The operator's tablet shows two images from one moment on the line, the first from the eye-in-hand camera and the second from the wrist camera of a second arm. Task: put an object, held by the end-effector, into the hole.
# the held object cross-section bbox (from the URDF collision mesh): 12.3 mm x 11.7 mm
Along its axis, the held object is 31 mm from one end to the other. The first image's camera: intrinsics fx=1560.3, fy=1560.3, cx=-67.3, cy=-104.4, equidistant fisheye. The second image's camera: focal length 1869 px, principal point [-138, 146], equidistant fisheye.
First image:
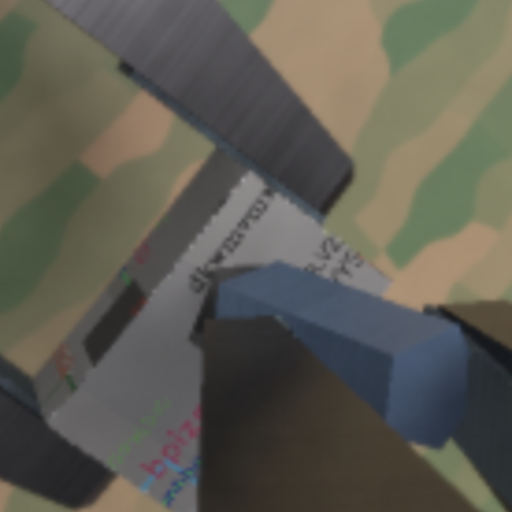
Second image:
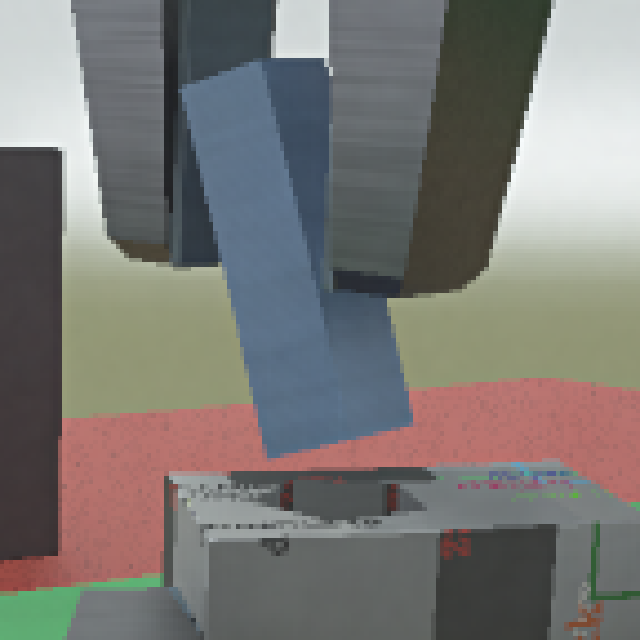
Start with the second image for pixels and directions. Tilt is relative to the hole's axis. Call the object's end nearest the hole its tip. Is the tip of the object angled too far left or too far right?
Too far right

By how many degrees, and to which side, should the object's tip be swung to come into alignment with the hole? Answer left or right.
15 degrees, left

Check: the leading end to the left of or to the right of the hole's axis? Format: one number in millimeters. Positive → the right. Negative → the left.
-0.5

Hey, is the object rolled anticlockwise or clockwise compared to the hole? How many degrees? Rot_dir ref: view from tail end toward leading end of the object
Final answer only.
15 degrees anticlockwise

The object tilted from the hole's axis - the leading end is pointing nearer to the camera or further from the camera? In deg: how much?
12 degrees nearer

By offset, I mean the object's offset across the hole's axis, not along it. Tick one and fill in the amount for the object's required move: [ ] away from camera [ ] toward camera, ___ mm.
Away from camera, 1.8 mm

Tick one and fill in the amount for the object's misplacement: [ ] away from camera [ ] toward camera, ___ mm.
Toward camera, 1.8 mm
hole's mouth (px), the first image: [252, 319]
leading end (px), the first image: [257, 316]
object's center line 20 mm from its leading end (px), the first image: [366, 362]
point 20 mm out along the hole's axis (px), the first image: [298, 371]
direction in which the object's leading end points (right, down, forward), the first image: [-0.35, 0.00, 0.94]
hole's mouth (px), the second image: [341, 499]
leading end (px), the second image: [337, 443]
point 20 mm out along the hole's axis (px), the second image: [348, 254]
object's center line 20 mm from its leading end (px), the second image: [280, 201]
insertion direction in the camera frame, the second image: [0.00, 1.00, 0.05]
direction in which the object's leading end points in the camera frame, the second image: [0.20, 0.96, -0.21]
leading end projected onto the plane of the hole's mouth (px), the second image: [334, 504]
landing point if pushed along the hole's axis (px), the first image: [246, 304]

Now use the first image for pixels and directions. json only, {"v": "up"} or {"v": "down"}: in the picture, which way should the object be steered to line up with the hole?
{"v": "down"}

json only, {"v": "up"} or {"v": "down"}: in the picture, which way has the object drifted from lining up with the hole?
{"v": "up"}
